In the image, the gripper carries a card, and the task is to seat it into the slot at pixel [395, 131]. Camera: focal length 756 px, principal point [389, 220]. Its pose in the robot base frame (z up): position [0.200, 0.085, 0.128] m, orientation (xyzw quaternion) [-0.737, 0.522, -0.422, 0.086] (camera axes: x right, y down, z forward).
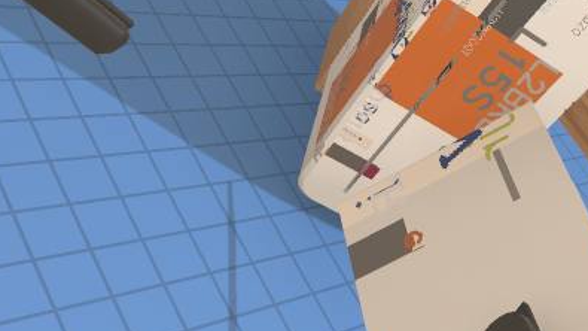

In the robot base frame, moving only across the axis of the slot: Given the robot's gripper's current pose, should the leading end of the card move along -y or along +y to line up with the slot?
+y
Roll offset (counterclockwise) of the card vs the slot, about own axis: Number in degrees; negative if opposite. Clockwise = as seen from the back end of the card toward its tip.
-29
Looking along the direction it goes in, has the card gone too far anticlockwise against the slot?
No
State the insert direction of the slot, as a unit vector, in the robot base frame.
[1.00, 0.00, 0.00]
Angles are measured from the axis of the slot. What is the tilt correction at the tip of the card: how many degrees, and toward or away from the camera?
5° away from the camera
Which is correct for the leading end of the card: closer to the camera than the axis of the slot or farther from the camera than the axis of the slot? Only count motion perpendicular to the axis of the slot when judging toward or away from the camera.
Closer
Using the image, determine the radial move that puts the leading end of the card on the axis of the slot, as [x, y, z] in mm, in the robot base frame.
[0.0, 6.3, -9.1]
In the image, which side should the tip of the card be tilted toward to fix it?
Right
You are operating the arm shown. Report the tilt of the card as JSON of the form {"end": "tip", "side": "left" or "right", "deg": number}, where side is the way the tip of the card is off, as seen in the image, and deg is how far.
{"end": "tip", "side": "left", "deg": 18}
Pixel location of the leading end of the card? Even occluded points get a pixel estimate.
[431, 154]
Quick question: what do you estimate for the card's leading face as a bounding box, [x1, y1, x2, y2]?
[341, 102, 527, 202]
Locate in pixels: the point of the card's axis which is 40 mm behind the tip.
[478, 286]
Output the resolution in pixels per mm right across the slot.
3.8
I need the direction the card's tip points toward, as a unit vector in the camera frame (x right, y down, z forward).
[-0.21, -0.75, 0.62]
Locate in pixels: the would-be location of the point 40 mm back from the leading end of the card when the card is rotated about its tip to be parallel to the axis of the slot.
[420, 277]
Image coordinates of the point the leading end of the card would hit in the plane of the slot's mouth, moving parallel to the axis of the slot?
[434, 120]
